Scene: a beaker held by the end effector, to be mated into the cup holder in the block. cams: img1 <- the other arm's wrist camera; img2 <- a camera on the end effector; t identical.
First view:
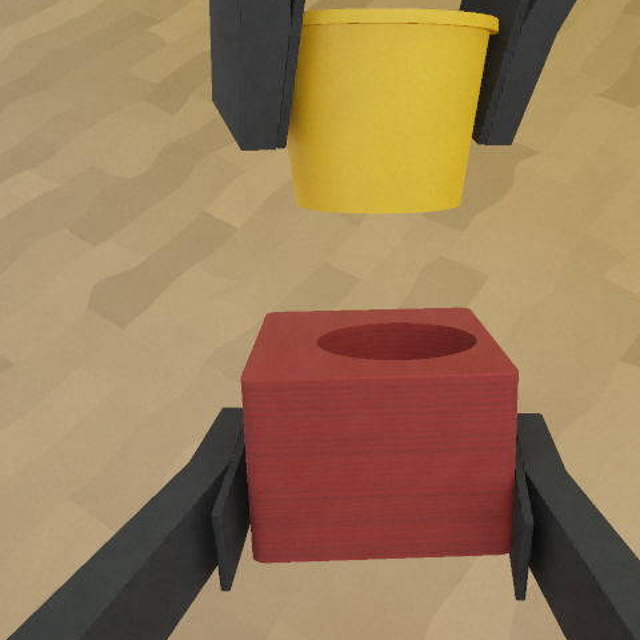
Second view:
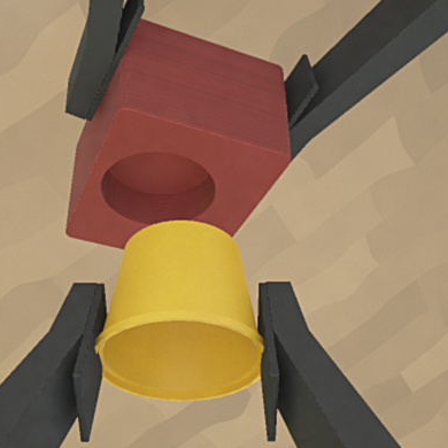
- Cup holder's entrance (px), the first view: (396, 339)
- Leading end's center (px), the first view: (378, 203)
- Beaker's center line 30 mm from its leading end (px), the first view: (378, 33)
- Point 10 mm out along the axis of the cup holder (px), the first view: (396, 293)
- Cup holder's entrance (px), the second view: (158, 191)
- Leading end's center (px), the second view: (182, 257)
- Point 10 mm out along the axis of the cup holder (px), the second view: (157, 217)
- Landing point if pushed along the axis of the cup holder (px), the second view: (183, 173)
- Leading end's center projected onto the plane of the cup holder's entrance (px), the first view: (380, 352)
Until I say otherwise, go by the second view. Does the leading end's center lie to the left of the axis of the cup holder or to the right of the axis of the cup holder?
Right
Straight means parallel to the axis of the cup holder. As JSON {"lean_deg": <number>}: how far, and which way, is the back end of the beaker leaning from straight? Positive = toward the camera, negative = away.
{"lean_deg": 2}
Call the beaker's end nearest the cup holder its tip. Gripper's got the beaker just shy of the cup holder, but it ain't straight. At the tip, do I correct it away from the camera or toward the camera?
Toward
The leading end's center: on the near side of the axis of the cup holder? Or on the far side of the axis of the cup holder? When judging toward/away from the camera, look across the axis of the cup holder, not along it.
Near side
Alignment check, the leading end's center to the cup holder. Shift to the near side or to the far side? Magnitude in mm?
Far side, 8.6 mm
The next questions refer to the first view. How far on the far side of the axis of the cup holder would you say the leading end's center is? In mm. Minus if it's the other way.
-10.8
